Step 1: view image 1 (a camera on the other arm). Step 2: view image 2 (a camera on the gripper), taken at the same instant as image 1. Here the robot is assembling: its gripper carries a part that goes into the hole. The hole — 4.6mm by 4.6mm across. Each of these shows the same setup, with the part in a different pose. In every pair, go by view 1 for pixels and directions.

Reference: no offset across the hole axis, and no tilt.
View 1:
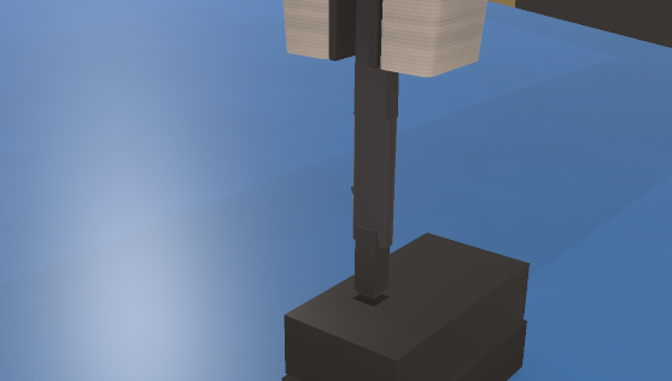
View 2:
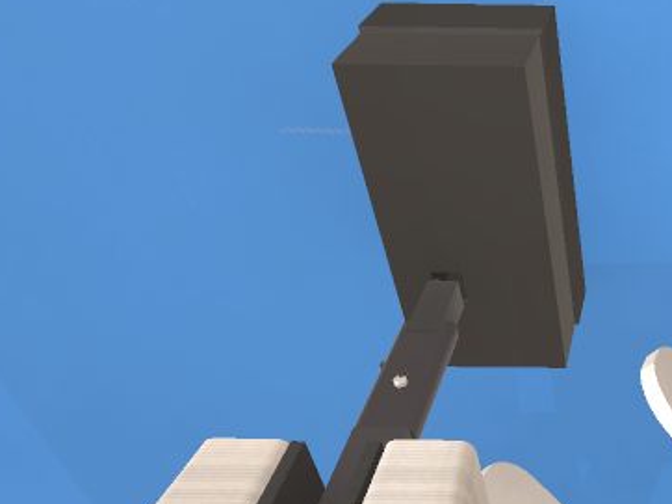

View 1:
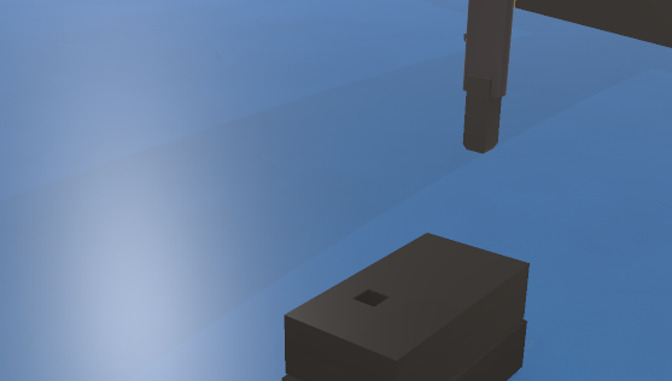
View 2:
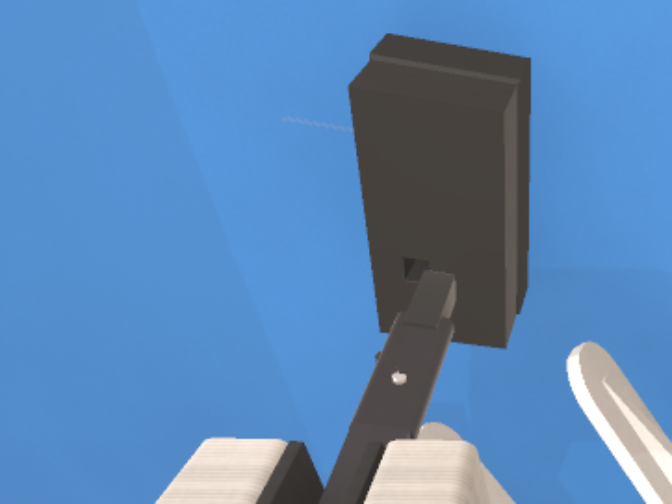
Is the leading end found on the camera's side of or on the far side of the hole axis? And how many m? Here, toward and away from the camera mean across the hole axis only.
Far side, 0.0075 m

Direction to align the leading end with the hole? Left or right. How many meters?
Left, 0.0177 m

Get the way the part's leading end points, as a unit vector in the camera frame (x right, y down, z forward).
[0.01, 0.91, 0.42]

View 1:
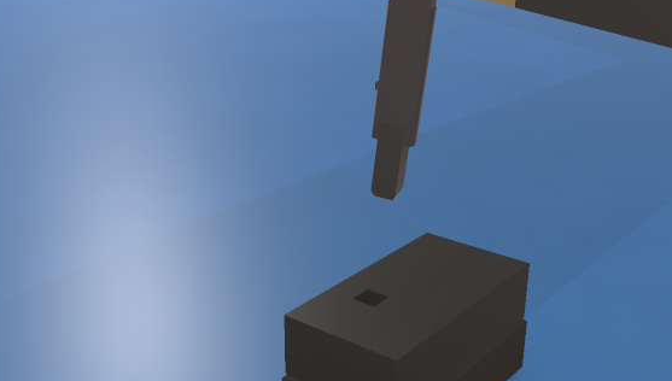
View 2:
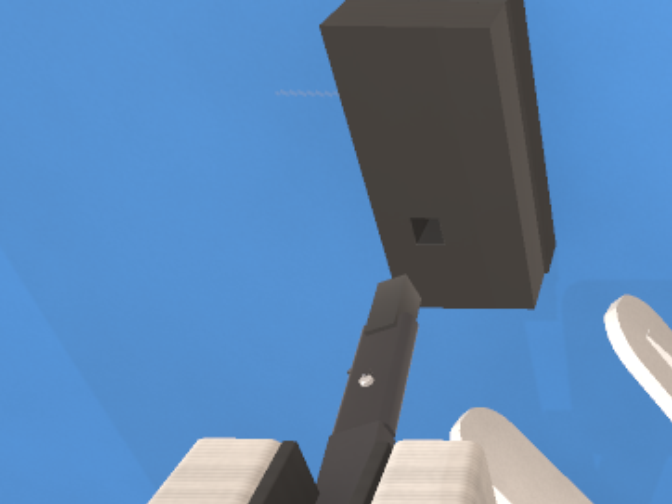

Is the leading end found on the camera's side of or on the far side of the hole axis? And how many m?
Far side, 0.0007 m

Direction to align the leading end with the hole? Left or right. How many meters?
Left, 0.0022 m

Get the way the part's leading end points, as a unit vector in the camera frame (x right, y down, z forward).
[-0.08, 0.88, 0.47]

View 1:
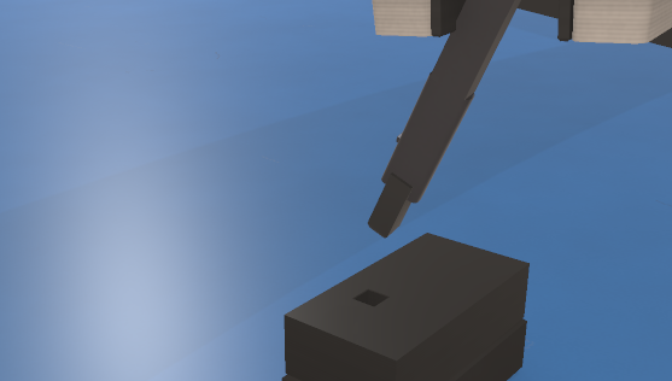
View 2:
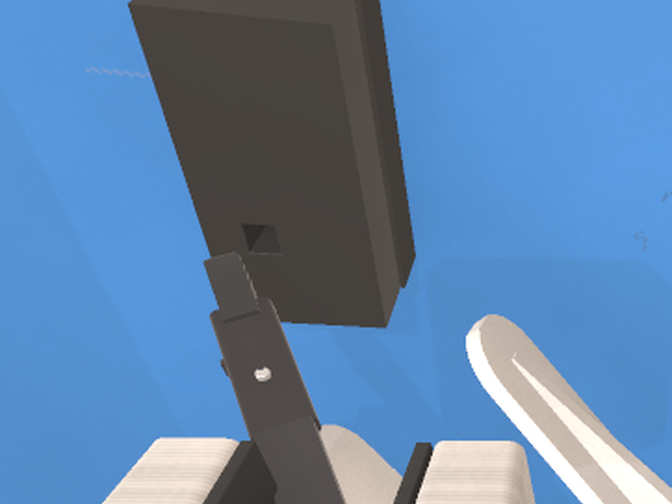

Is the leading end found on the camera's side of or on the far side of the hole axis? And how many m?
Far side, 0.0027 m

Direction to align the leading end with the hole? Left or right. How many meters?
Left, 0.0015 m

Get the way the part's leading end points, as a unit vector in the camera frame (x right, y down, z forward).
[-0.27, 0.67, 0.69]

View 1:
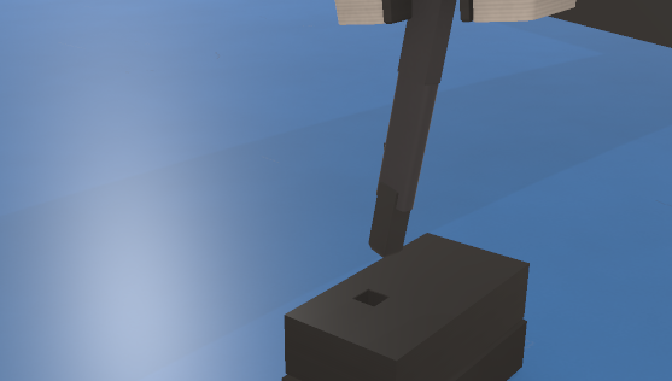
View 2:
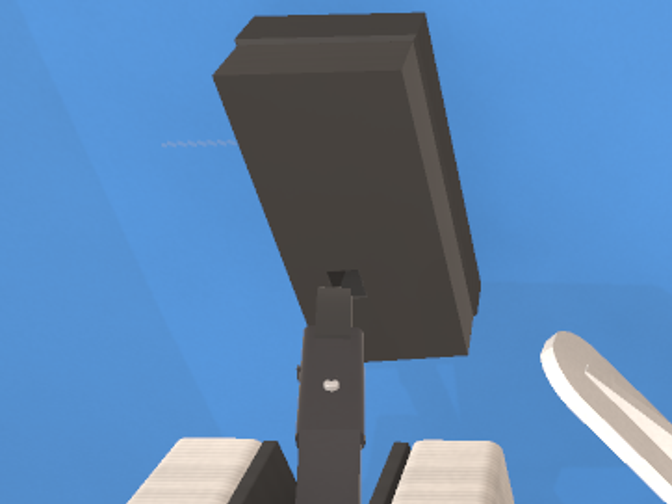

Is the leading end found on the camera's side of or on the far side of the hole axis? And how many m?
Far side, 0.0020 m

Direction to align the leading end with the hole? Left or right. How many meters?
Left, 0.0021 m

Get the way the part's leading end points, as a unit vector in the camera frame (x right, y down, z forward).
[-0.13, 0.87, 0.48]

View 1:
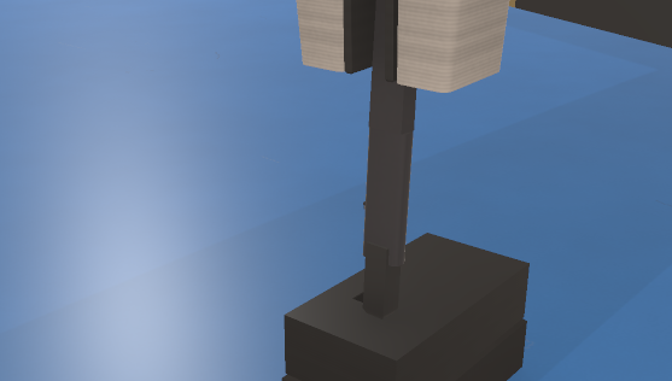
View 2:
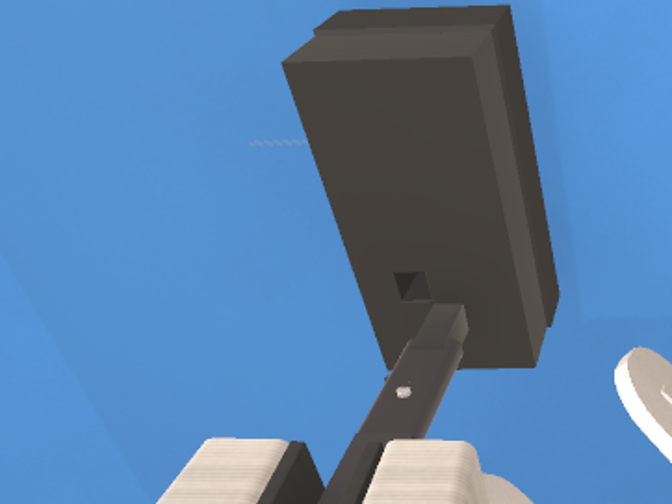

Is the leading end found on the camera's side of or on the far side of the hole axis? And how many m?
Camera's side, 0.0064 m

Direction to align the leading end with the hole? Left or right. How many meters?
Left, 0.0017 m

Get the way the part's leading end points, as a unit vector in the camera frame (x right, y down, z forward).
[-0.03, 0.93, 0.36]
